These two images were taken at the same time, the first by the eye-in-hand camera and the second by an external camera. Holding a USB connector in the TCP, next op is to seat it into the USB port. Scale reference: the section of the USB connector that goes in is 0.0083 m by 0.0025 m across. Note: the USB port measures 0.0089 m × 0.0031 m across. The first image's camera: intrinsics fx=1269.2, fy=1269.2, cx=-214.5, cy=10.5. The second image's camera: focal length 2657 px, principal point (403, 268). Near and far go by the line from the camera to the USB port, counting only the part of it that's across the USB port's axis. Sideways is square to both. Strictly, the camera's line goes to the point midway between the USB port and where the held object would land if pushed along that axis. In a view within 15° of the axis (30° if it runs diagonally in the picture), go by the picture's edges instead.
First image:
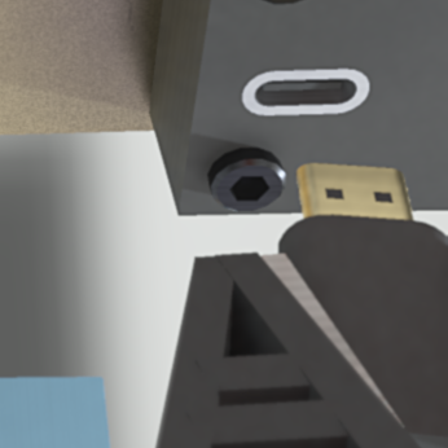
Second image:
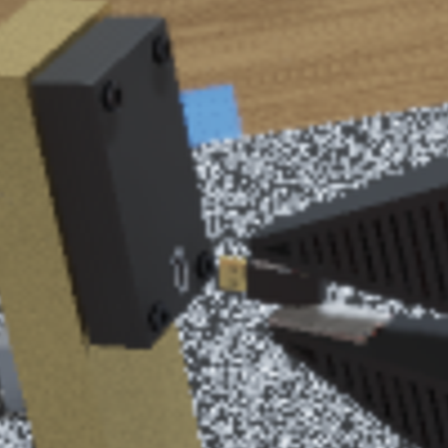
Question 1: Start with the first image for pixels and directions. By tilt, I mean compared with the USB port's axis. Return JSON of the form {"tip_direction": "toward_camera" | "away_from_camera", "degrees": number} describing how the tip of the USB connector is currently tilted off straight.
{"tip_direction": "toward_camera", "degrees": 3}
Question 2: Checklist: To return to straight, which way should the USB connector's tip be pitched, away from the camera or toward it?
The tip should be pitched 3° away from the camera.
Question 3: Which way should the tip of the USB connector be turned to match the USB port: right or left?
Left
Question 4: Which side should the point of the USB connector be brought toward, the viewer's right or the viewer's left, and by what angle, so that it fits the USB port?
The viewer's left, 10°
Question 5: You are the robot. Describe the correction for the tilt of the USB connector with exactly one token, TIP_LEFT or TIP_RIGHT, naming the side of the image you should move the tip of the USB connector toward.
TIP_LEFT
